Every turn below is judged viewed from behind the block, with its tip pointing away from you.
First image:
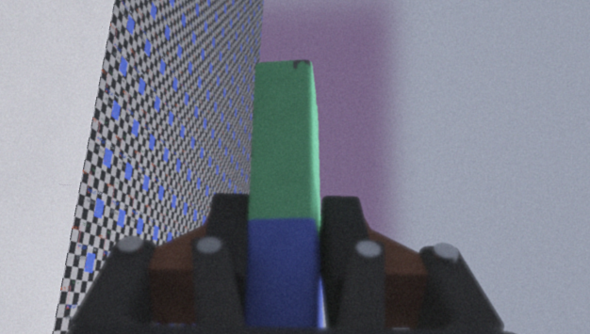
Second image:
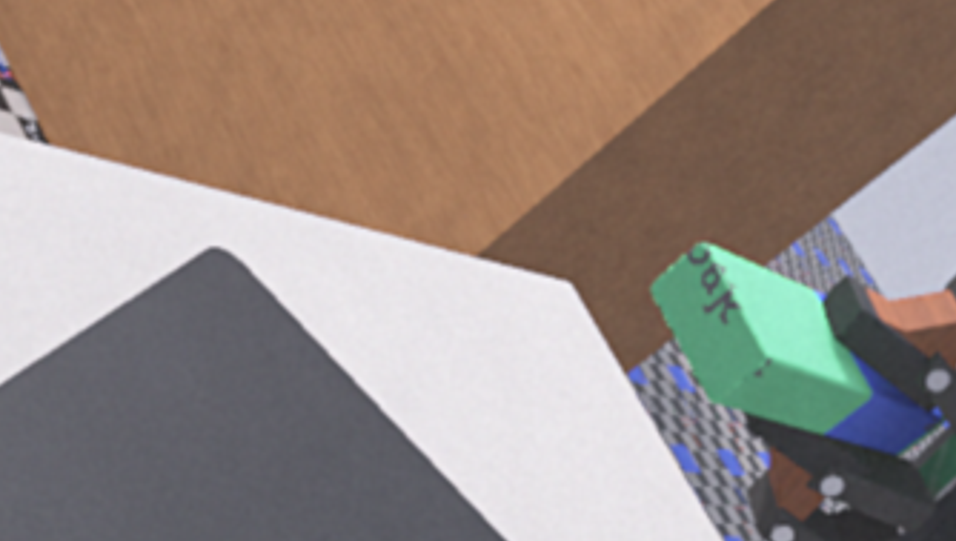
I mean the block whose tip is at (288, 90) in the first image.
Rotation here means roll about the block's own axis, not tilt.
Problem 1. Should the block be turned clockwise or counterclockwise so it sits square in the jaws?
clockwise
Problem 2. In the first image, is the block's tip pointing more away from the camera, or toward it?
away
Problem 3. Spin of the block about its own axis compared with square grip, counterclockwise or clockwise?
counterclockwise
